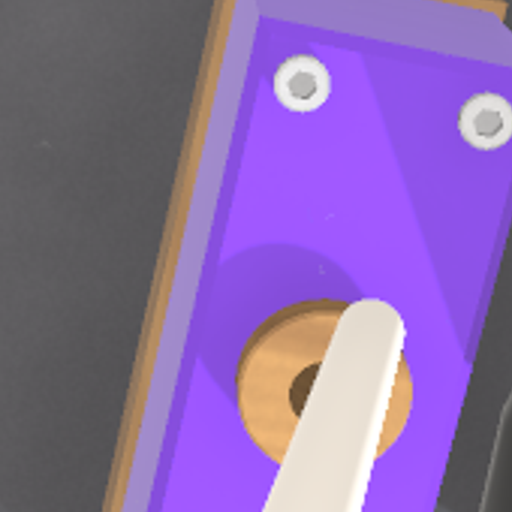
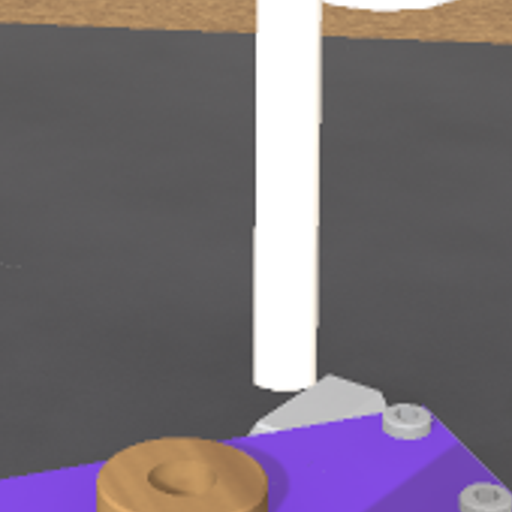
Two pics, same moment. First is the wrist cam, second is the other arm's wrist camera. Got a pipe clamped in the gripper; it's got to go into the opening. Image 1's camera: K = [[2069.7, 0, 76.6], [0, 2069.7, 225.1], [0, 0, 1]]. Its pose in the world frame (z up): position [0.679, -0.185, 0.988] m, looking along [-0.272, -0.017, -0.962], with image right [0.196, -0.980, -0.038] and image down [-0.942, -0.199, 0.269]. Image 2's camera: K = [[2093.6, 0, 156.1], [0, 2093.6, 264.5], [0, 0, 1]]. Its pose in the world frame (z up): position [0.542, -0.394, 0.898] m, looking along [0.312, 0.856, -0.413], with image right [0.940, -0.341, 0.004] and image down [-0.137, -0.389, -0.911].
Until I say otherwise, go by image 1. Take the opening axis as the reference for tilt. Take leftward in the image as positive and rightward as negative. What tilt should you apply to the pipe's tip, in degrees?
8.0°
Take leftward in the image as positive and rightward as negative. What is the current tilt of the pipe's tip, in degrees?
-8.0°
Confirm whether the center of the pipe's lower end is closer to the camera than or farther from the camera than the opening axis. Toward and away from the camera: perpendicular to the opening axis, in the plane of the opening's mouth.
Closer
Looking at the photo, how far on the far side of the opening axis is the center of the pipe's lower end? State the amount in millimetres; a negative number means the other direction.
-9.0
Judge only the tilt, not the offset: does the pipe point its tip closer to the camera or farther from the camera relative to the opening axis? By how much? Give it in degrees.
8.0° farther
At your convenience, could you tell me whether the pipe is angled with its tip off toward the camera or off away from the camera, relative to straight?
Away
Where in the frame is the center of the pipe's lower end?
(370, 331)
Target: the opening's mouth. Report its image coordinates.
(324, 395)
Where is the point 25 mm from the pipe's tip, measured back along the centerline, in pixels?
(349, 396)
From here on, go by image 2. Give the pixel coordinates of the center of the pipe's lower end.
(285, 381)
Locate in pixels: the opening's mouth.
(182, 477)
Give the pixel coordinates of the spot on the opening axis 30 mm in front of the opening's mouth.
(185, 212)
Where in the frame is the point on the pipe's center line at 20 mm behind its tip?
(287, 191)
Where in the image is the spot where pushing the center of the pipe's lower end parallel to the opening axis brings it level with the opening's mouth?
(282, 466)
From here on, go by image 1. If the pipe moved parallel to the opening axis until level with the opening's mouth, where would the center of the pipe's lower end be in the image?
(361, 300)
